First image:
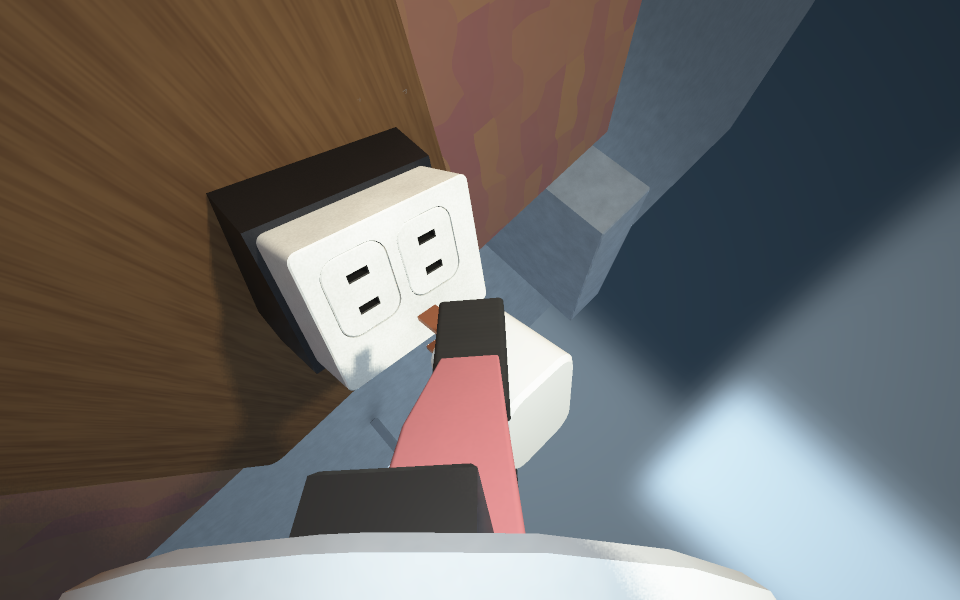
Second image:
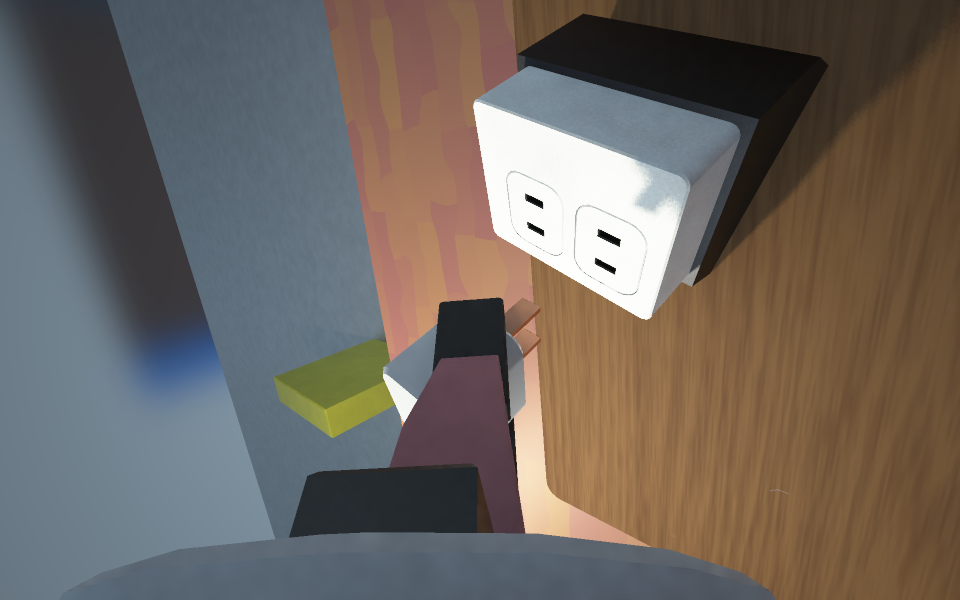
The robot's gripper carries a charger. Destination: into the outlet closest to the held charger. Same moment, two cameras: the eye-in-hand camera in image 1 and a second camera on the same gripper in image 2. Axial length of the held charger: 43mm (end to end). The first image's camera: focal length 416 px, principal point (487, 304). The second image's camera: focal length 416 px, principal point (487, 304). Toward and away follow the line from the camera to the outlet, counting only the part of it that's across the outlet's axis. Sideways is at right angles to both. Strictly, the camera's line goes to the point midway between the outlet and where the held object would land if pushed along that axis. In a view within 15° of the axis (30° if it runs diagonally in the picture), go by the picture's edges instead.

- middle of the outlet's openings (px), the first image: (364, 290)
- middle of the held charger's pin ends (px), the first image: (430, 326)
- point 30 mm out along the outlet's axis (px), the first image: (418, 322)
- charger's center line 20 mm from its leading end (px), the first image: (476, 364)
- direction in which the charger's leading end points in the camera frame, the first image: [-0.69, -0.46, 0.56]
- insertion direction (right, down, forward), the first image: [-0.71, -0.33, 0.62]
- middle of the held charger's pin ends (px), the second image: (532, 319)
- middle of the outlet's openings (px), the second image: (606, 252)
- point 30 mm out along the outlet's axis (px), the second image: (545, 313)
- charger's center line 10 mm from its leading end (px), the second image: (510, 340)
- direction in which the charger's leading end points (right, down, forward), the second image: [0.67, -0.56, 0.48]
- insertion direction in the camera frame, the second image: [0.69, -0.63, 0.36]
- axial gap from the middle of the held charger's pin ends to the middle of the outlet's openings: 34.2 mm
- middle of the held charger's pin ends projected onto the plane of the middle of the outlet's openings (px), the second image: (603, 249)
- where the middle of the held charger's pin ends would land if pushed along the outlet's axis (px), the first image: (367, 289)

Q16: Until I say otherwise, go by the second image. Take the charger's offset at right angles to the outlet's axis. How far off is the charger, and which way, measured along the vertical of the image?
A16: 1.2 mm toward the top

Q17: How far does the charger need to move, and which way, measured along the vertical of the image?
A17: 1.2 mm toward the bottom

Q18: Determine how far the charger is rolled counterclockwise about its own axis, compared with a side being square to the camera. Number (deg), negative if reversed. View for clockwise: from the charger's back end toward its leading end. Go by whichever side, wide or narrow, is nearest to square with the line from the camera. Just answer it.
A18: 30

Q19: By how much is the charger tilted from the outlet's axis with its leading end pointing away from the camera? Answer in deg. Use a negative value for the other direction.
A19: 8

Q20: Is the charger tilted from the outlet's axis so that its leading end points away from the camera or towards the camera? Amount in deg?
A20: 8° away

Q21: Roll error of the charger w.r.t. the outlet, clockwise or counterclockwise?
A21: counterclockwise

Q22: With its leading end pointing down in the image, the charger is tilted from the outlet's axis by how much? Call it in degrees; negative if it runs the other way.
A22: 1

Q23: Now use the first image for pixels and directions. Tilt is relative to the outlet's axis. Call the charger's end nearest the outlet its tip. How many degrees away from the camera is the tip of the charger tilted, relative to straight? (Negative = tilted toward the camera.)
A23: -5°

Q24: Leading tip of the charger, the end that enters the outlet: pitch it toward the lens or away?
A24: Away

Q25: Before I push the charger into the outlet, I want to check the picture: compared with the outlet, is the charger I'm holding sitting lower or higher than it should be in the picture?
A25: higher

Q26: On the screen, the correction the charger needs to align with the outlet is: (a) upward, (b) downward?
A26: (b) downward
